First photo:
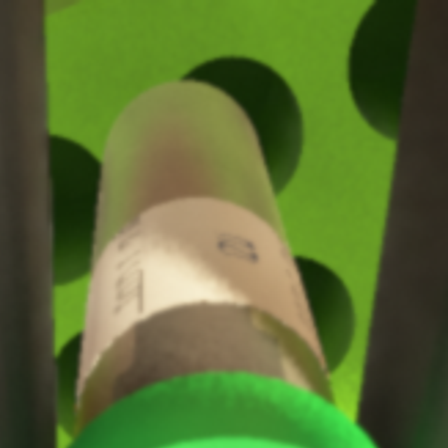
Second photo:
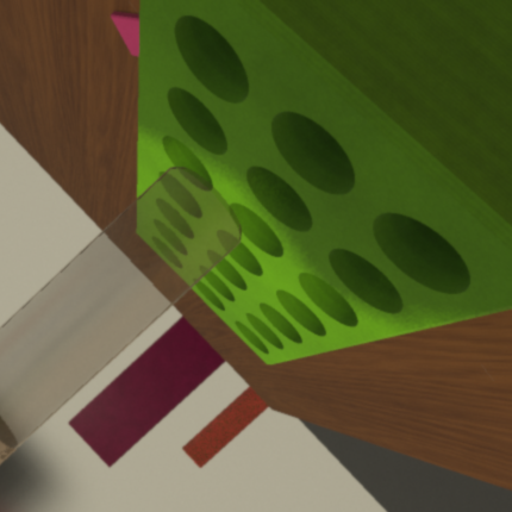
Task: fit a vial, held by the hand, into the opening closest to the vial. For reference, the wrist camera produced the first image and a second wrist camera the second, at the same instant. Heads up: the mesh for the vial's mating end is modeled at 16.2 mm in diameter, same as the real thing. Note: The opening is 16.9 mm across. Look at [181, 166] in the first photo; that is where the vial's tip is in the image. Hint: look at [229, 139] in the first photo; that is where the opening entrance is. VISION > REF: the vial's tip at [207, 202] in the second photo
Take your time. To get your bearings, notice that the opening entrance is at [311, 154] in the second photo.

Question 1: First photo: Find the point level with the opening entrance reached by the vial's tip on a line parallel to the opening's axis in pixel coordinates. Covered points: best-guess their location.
[177, 131]
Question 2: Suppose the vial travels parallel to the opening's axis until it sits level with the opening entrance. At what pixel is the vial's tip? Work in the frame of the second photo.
[291, 124]
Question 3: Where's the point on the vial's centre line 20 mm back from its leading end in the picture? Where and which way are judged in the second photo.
[114, 289]
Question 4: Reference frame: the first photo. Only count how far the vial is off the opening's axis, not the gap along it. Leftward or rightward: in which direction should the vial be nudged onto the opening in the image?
Rightward
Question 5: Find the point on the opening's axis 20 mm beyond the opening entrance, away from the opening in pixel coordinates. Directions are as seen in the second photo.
[217, 241]
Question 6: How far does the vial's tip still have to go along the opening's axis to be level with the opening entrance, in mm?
17.5 mm
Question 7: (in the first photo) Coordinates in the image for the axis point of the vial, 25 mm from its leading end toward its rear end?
[187, 229]
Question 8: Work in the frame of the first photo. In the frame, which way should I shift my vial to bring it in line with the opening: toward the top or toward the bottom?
bottom
